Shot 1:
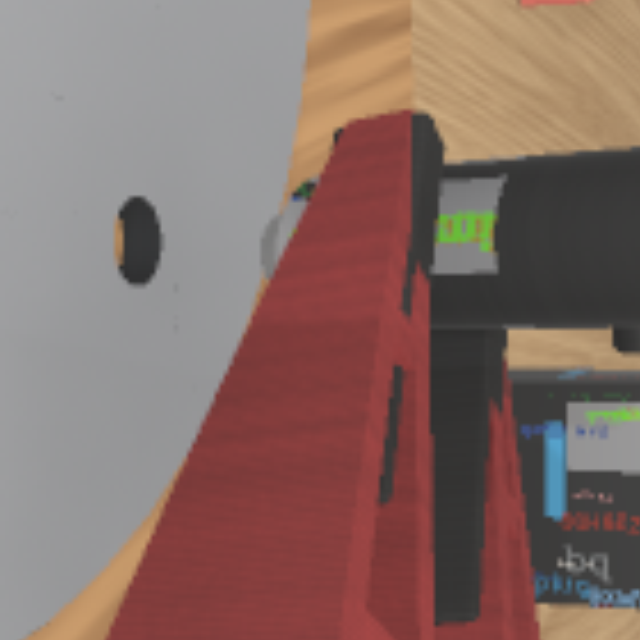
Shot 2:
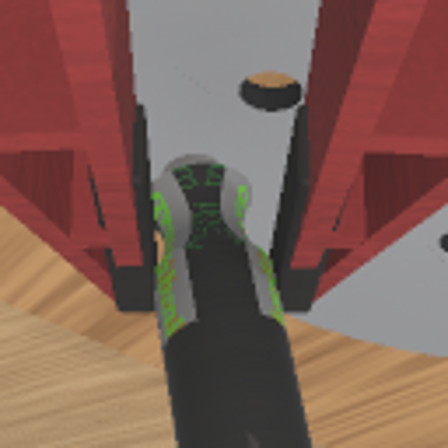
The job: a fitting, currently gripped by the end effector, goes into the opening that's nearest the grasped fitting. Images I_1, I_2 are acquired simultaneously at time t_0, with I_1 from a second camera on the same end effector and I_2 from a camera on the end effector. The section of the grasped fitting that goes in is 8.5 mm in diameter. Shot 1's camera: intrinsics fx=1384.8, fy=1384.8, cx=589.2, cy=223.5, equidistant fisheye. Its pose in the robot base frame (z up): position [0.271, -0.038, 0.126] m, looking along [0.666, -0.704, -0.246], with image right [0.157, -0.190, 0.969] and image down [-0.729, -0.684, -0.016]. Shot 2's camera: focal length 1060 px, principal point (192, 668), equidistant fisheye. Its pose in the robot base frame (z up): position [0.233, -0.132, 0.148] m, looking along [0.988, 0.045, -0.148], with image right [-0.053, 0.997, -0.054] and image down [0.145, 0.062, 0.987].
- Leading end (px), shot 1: (286, 253)
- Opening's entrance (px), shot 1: (138, 241)
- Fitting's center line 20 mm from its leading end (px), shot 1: (451, 246)
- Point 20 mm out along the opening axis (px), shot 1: (323, 238)
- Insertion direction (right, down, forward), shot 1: [-0.97, 0.02, 0.25]
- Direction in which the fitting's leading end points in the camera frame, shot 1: [-0.89, 0.05, 0.46]
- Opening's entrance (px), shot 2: (271, 92)
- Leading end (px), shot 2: (191, 173)
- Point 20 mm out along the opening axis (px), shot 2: (267, 210)
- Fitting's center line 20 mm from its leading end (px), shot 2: (214, 286)
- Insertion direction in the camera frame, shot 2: [0.05, -0.99, 0.15]
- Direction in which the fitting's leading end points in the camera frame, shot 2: [-0.14, -0.95, 0.27]
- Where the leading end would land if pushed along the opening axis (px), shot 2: (195, 117)
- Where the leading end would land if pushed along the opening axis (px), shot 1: (200, 254)
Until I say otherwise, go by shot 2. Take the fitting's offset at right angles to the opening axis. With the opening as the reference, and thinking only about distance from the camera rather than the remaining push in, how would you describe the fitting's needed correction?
Closer to the camera
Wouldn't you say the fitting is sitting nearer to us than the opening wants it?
No
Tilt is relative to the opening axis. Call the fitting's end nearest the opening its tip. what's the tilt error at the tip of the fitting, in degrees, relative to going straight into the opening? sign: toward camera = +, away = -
-7°
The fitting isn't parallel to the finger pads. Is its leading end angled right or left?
Left
